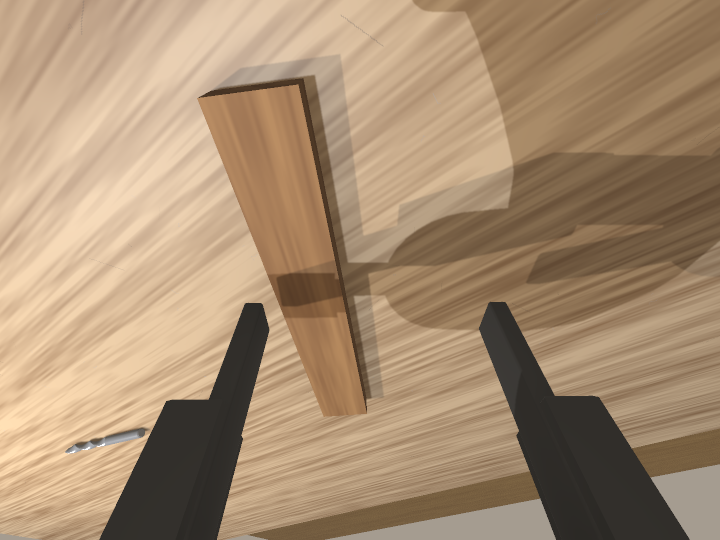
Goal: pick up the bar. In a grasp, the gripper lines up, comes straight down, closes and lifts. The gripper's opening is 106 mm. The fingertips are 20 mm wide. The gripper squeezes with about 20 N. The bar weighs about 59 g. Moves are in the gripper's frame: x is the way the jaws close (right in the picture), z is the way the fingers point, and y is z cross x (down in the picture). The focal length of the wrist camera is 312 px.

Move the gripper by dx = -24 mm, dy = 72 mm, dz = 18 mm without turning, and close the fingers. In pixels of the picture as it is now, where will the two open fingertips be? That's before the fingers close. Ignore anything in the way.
(257, 367) and (412, 366)

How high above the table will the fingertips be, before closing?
6 mm

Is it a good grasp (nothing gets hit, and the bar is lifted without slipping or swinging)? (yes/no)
yes

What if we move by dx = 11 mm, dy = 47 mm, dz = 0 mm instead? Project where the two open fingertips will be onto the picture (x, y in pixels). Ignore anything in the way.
(300, 369) and (481, 367)
